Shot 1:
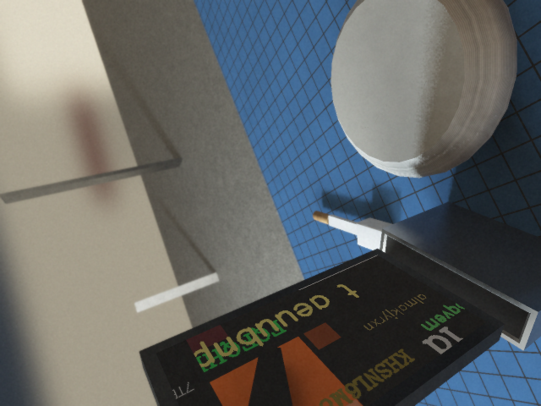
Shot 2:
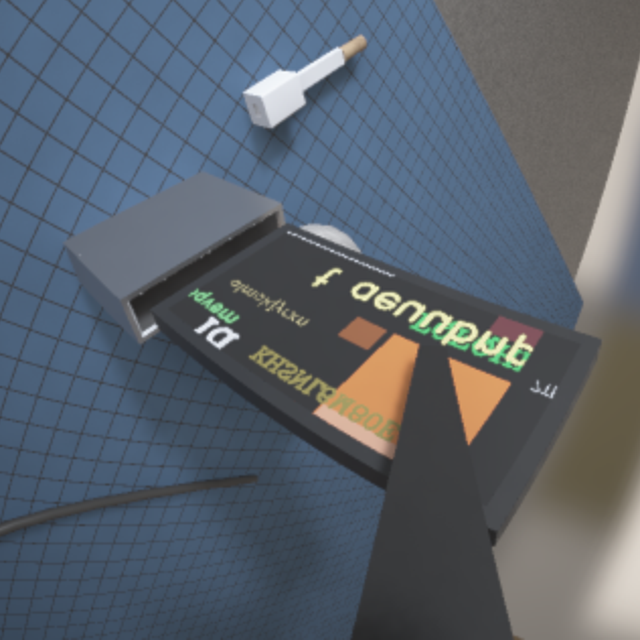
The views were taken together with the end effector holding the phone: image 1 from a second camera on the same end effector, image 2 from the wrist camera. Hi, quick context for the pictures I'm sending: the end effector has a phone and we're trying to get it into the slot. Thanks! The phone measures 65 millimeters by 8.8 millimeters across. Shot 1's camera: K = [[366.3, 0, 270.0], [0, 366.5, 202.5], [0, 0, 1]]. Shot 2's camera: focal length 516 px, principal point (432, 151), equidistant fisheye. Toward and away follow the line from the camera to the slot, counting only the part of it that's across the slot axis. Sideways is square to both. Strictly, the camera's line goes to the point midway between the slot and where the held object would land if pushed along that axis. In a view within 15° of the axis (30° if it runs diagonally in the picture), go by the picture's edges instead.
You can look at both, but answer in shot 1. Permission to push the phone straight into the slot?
Yes. It's lined up and straight, so slide it straight in.
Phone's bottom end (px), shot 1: (430, 287)
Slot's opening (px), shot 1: (442, 280)
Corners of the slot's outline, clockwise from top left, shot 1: (385, 235), (527, 313), (517, 340), (383, 257)
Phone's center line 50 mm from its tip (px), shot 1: (349, 332)
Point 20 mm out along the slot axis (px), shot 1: (414, 296)
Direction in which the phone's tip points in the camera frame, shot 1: [0.85, -0.25, 0.47]
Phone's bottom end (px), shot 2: (225, 272)
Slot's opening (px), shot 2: (213, 270)
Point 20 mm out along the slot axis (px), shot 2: (246, 290)
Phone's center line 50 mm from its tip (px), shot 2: (327, 329)
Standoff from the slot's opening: 7.2 mm
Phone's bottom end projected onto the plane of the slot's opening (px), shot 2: (214, 265)
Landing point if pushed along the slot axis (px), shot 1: (440, 282)

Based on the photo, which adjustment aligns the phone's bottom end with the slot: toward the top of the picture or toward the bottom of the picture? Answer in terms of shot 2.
Down

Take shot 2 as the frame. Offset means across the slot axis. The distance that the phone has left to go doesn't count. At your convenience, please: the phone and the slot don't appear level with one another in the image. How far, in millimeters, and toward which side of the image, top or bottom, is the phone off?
Toward the top, 1.6 mm
